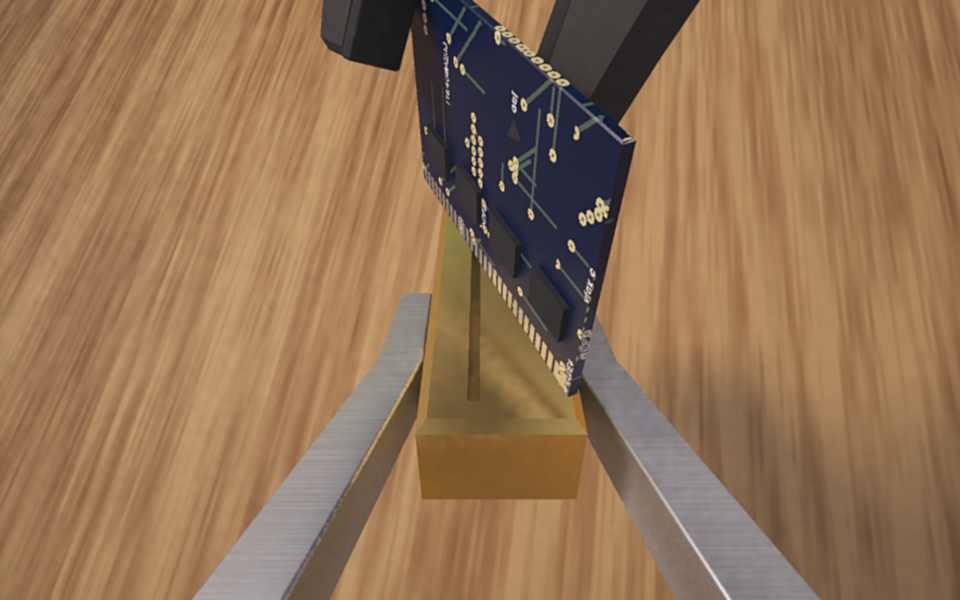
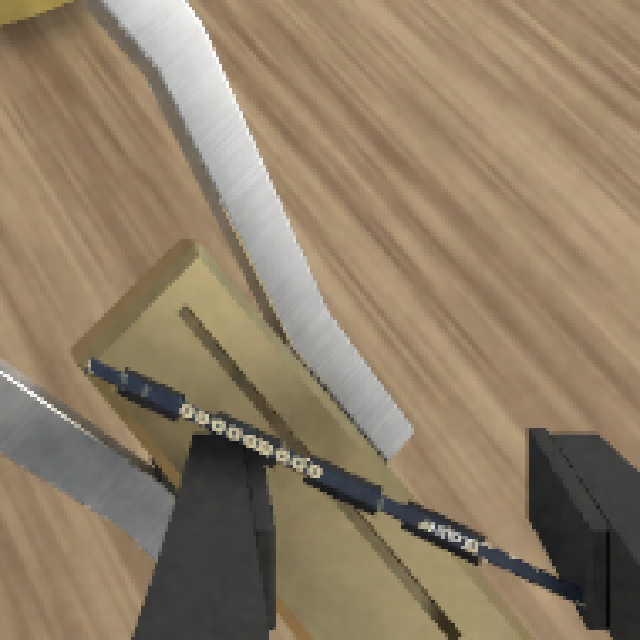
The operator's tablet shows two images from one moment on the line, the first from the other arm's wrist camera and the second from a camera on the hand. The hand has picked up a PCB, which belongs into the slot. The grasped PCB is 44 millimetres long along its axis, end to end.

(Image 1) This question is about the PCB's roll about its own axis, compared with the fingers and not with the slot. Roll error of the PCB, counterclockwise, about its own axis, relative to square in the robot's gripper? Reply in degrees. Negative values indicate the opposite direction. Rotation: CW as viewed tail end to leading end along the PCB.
-23
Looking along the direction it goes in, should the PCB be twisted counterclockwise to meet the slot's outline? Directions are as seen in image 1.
No.
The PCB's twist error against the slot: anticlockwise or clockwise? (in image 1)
The twist error is anticlockwise.
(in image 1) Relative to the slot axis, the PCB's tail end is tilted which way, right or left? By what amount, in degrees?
0°
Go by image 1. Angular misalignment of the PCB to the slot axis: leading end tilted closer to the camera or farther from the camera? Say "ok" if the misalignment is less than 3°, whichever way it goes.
farther
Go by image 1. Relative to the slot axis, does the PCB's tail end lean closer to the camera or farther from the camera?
closer
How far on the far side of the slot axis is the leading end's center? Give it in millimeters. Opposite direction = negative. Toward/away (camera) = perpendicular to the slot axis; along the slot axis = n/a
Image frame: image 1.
-5.9
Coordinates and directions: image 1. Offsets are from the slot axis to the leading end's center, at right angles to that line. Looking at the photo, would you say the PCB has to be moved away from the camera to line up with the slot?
Yes
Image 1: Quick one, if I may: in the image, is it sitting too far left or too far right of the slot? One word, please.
right
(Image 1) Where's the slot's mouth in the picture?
(475, 289)
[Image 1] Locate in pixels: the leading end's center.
(487, 267)
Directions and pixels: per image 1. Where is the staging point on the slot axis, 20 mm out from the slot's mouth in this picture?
(474, 199)
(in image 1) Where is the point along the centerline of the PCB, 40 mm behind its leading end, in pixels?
(490, 49)
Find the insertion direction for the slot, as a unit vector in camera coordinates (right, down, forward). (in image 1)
[0.00, 0.80, 0.60]
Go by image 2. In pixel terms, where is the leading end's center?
(294, 462)
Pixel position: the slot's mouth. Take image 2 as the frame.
(315, 469)
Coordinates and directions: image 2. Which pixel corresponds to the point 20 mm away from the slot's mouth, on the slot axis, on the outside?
(356, 502)
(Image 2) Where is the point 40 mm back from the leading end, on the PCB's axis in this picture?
(334, 481)
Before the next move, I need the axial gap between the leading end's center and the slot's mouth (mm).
9.2 mm
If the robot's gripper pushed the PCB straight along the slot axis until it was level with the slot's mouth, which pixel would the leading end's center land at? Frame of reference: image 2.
(279, 449)
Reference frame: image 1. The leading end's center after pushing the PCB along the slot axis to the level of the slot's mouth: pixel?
(486, 307)
